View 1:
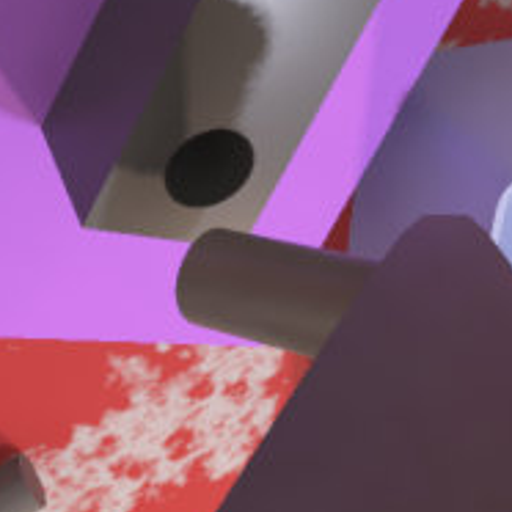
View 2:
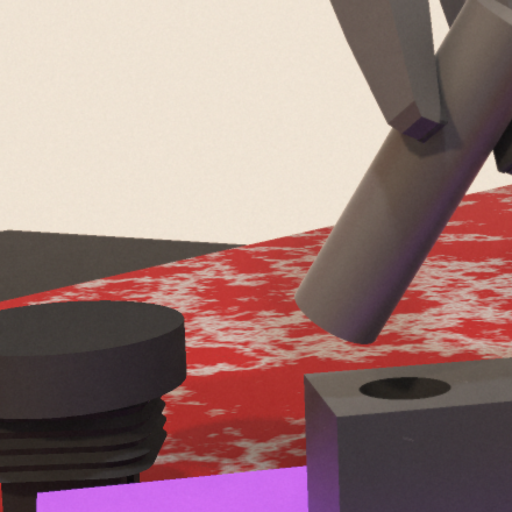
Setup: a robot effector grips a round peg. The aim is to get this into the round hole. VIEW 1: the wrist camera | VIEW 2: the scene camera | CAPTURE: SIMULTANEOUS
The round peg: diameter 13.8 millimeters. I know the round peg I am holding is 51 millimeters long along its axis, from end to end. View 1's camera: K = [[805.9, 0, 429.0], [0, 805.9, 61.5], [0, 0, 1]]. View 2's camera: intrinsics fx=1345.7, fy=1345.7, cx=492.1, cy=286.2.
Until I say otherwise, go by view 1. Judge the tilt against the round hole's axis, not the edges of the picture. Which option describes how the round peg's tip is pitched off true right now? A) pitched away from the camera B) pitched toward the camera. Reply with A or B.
A
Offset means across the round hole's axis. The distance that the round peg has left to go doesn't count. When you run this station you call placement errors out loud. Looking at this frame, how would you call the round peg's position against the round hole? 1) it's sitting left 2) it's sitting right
1
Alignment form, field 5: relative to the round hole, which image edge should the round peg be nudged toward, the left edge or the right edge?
Right edge
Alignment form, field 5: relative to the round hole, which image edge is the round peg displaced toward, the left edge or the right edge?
Left edge
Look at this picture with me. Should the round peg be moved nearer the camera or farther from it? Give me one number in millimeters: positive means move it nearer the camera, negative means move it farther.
+7 mm
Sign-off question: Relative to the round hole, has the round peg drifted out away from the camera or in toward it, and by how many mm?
Out away from the camera, 7 mm
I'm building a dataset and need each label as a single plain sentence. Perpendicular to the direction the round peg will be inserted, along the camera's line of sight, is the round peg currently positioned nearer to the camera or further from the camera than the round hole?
It is positioned further from the camera.
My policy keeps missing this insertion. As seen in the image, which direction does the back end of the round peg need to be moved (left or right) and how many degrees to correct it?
Left, 33 degrees
